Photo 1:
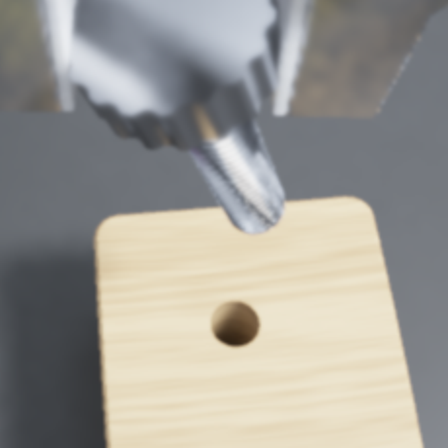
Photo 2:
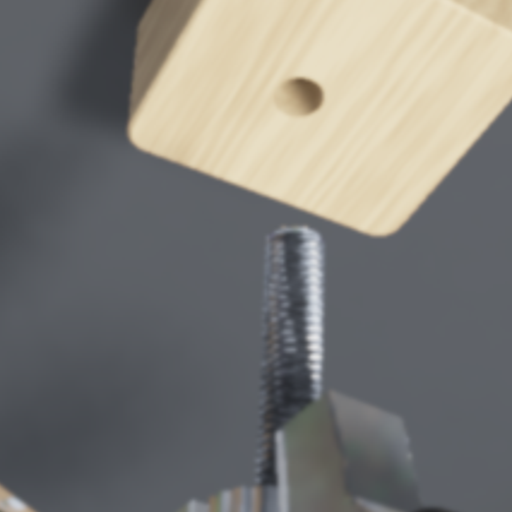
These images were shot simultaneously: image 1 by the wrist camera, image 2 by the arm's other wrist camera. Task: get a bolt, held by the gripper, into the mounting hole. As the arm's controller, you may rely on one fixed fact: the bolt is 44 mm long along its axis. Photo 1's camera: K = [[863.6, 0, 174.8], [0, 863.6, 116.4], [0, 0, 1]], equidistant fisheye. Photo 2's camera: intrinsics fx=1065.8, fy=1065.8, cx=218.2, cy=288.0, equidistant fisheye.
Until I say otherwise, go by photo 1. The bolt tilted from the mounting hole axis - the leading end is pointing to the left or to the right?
Right
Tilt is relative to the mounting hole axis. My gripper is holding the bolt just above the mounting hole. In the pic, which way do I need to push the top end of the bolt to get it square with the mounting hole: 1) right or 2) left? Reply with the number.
1
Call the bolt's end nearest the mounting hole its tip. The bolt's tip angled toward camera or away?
away
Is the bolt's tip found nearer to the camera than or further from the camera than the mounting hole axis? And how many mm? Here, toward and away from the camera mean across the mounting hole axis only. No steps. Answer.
3.1 mm further
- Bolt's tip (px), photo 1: (256, 207)
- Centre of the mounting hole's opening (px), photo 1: (235, 323)
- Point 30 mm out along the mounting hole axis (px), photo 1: (252, 242)
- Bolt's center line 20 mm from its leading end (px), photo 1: (223, 139)
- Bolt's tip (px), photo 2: (295, 239)
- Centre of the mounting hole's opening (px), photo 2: (299, 97)
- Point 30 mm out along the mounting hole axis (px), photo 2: (310, 229)
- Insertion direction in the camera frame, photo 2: [0.00, -0.75, 0.66]
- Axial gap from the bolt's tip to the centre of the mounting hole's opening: 33.7 mm
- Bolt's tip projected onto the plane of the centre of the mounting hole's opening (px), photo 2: (284, 87)
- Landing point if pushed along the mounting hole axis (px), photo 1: (236, 306)
